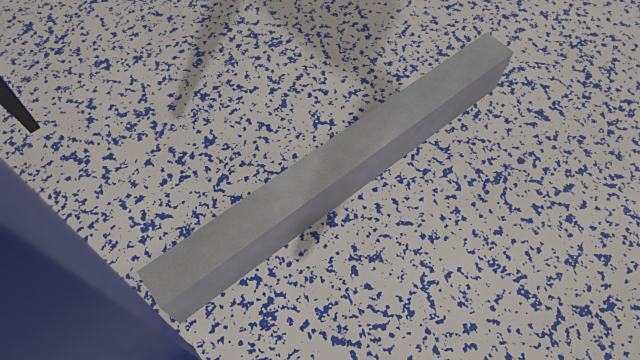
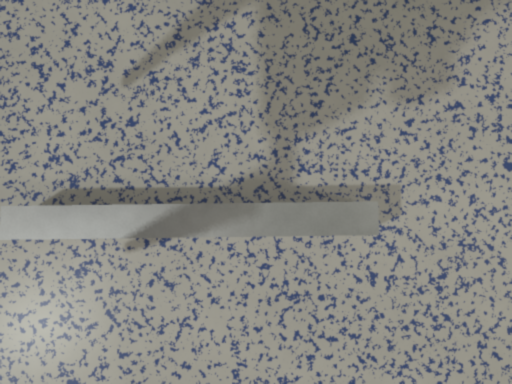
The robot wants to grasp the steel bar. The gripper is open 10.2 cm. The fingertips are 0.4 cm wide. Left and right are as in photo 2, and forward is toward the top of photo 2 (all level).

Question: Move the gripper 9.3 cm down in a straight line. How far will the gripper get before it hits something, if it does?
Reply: About 8.6 cm
